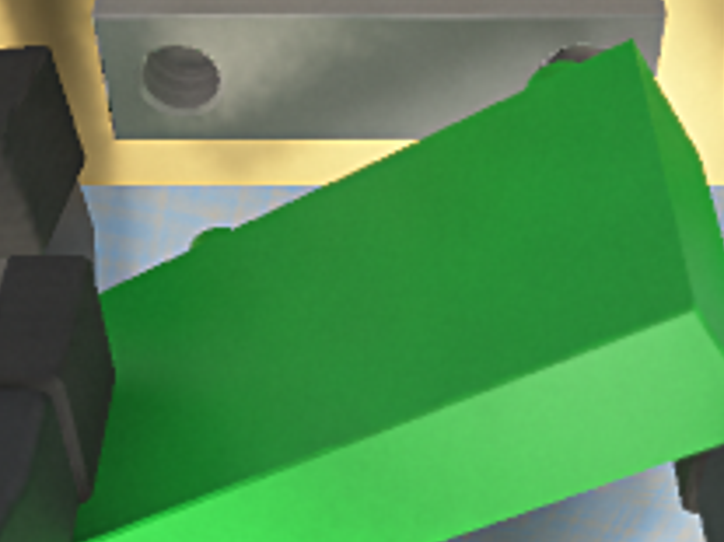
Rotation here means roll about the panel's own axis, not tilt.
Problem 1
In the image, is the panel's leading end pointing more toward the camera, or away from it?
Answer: away
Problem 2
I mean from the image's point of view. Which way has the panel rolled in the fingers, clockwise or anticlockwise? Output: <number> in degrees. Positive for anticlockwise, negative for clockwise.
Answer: +32
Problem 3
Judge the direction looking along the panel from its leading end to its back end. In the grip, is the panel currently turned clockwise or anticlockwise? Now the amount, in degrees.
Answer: clockwise, 32°
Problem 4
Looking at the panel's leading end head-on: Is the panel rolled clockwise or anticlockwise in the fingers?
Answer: clockwise
